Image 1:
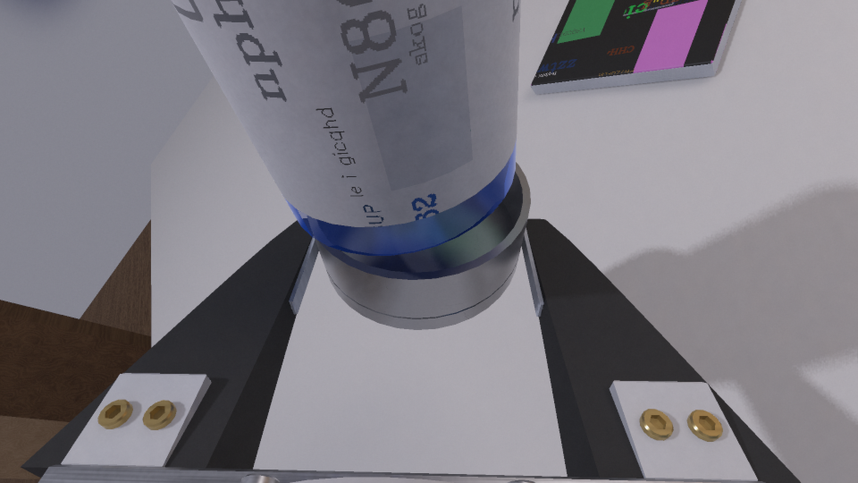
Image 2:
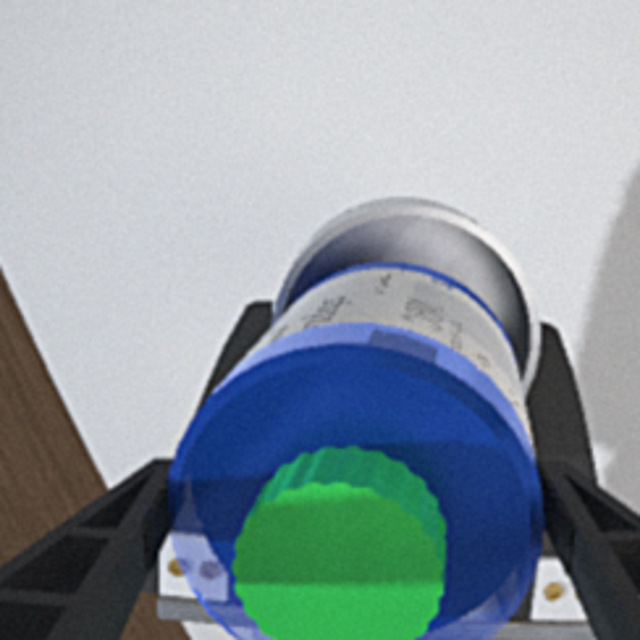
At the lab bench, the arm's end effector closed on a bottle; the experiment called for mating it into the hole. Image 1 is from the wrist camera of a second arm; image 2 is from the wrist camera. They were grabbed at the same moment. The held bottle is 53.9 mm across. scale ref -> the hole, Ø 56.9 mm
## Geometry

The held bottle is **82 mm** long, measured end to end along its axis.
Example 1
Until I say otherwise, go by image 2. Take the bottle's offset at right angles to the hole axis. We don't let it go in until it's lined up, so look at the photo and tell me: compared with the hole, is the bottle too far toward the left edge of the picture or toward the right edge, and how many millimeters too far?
Toward the left edge, 4.7 mm
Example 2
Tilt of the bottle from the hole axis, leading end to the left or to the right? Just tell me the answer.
Right
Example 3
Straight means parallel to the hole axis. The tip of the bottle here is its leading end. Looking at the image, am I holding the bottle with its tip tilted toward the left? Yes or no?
No
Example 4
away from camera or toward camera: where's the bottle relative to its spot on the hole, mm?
away from camera, 6.0 mm
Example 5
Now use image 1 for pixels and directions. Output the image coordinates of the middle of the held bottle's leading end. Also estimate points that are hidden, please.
(401, 172)
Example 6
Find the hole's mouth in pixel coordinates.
(418, 189)
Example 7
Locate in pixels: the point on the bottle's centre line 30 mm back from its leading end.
(371, 49)
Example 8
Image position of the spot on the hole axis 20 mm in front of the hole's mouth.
(414, 125)
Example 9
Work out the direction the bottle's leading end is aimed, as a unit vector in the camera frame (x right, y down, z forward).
[0.14, 0.64, 0.76]
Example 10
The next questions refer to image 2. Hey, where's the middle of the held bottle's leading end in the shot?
(391, 385)
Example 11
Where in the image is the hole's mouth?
(406, 341)
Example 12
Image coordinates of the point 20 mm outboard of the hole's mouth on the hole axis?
(411, 366)
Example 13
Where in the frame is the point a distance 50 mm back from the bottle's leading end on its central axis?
(365, 478)
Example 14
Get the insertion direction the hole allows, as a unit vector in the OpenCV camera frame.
[0.00, -0.24, 0.97]
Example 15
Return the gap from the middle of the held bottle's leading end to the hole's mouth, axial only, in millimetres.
11.4 mm
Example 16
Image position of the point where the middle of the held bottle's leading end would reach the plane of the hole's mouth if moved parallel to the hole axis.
(389, 370)
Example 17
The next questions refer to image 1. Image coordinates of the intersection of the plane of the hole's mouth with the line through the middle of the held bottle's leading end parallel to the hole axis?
(405, 206)
